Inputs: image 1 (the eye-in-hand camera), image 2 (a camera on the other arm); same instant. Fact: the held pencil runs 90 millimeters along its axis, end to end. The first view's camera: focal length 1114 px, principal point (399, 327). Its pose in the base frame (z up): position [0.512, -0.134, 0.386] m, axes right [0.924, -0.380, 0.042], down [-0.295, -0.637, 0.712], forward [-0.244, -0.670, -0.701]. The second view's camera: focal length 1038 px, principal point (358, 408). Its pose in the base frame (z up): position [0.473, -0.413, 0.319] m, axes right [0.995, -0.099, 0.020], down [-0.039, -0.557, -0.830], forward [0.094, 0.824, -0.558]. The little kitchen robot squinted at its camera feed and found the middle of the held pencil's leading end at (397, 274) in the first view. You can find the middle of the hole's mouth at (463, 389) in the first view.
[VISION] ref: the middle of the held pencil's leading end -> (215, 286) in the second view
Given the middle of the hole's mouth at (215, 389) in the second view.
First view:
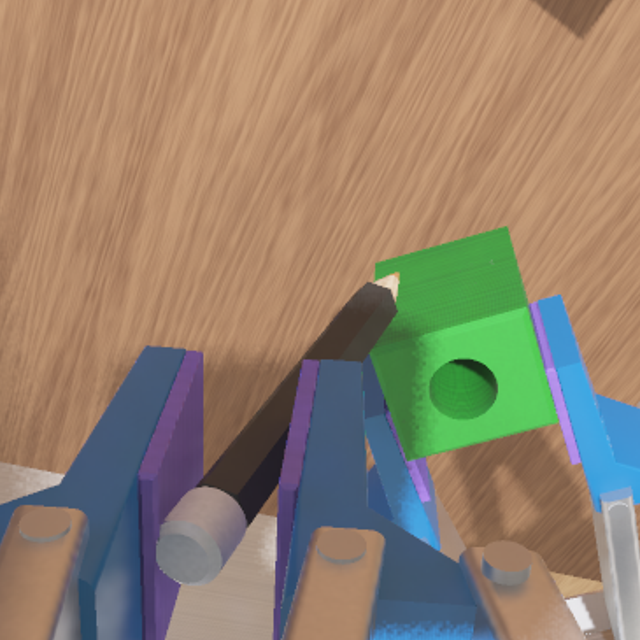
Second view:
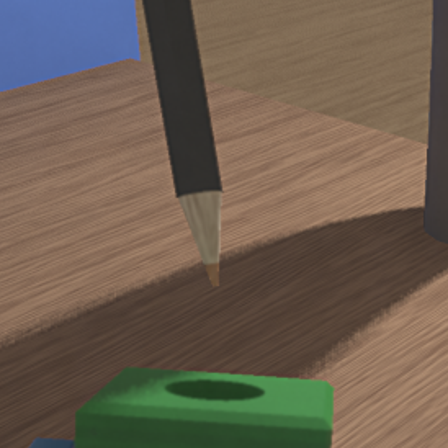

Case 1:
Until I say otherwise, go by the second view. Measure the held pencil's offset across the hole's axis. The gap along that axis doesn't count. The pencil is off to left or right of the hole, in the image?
Left
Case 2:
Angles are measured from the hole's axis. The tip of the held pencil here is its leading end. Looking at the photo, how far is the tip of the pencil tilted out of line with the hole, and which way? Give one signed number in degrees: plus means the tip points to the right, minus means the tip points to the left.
12°
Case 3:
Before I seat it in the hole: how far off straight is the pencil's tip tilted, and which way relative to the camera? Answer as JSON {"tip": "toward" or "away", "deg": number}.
{"tip": "toward", "deg": 7}
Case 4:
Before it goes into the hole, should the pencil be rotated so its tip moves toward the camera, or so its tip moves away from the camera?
It should be rotated so its tip moves away from the camera.
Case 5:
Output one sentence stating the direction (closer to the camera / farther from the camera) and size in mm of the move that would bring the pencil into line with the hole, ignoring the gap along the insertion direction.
Move it 31.0 mm closer to the camera.
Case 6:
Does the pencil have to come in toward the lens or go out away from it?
in
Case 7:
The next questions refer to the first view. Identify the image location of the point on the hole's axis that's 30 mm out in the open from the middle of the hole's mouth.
(470, 470)
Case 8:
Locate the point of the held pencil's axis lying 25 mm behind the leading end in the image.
(356, 327)
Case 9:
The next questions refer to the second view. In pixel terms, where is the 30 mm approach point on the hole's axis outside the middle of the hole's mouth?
(225, 163)
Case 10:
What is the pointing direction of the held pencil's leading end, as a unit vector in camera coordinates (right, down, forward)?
[0.15, 0.98, 0.13]
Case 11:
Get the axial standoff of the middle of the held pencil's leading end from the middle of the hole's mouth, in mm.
10.6
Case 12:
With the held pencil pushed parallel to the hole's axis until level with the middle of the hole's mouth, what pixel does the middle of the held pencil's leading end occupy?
(212, 350)
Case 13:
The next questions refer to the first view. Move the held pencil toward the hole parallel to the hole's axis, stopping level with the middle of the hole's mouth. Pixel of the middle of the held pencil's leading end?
(397, 253)
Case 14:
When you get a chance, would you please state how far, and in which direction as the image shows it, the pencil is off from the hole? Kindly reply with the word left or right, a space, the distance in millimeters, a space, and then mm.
left 11.5 mm
